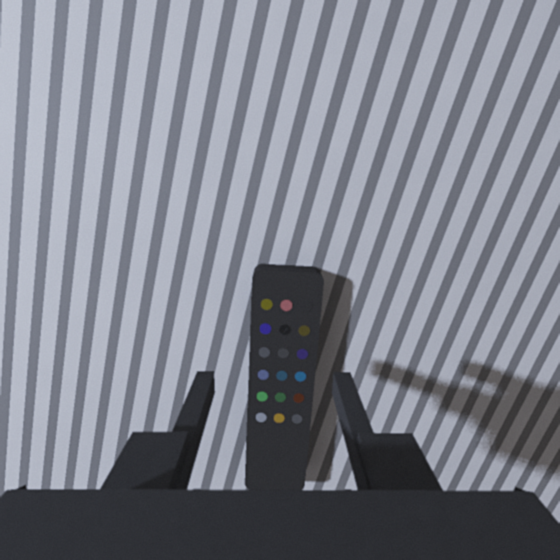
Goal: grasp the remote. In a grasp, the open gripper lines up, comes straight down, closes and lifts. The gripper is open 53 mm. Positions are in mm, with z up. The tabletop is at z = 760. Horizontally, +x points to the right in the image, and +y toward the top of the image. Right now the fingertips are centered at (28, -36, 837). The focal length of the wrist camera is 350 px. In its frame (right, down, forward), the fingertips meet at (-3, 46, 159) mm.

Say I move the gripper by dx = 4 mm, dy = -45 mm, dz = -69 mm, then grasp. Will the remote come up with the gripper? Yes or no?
Yes
